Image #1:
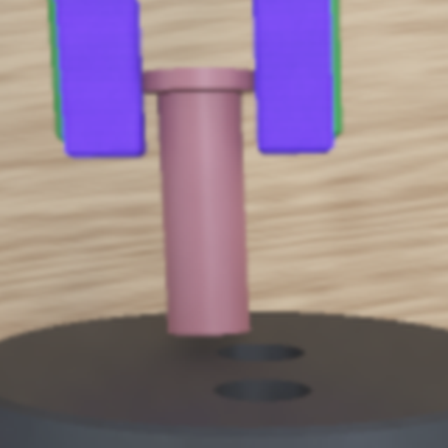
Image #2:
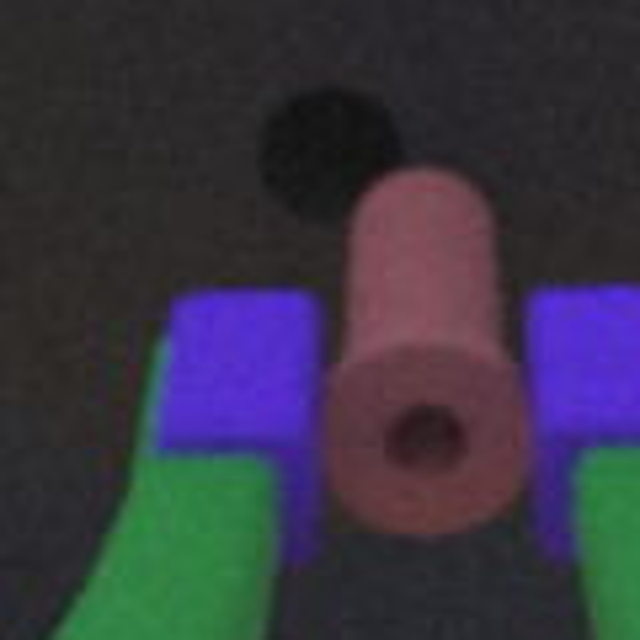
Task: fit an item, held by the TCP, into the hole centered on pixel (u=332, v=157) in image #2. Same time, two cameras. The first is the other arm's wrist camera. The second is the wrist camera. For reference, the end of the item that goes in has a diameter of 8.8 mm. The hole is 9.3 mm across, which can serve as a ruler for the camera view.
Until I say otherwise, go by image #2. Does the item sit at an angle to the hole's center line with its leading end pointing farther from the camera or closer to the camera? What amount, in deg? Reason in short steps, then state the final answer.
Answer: Leading end at [422, 234]
20 mm back along its center line: [425, 382]
If it were straight, that would be at [413, 349]
The difference has a component of 31.6 px farther from the camera
At about 16.6 px/mm, that's 31.6 / 16.6 = 1.9 mm
Its tail end leans asin(1.9 / 20) = 5° that way, so its leading end points closer to the camera
So: 5° closer
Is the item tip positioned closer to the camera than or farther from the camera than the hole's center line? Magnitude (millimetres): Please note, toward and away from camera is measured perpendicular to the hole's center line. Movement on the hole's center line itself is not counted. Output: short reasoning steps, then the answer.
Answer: Image #2: leading end at [422, 234], hole at [332, 157]
Image #1: leading end at [209, 330], hole at [261, 352]
Let g be the gap along the axis, d the offset away from image #2's camera, and s the offset to the right in image #2
s ≈ 6.2 mm
In image #2 it looks 3.6 mm out along the axis: 0.3 g + 0.95 d - 0.06 s = 3.6
In image #1 it looks 2.3 mm out along the axis: 0.98 g + 0.2 d + 0.03 s = 2.3
Solving: g = 1.4 mm, d = 3.7 mm
So: 3.7 mm farther
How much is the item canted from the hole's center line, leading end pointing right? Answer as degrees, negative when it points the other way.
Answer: -3
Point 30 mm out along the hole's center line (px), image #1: [260, 53]
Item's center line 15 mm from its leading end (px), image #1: [203, 188]
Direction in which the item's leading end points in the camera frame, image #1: [0.02, 0.98, 0.21]
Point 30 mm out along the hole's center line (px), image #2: [299, 327]
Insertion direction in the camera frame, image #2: [-0.06, -0.37, 0.93]
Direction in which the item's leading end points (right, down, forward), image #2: [-0.09, -0.46, 0.88]
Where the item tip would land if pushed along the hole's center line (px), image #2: [423, 227]
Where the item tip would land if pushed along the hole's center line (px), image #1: [209, 343]
